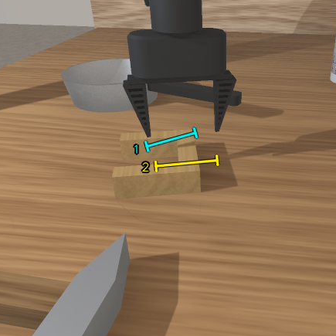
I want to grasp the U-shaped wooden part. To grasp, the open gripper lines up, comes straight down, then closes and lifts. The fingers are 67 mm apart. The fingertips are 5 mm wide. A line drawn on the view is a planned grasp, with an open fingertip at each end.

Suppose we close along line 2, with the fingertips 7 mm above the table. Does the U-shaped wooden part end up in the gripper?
Yes.
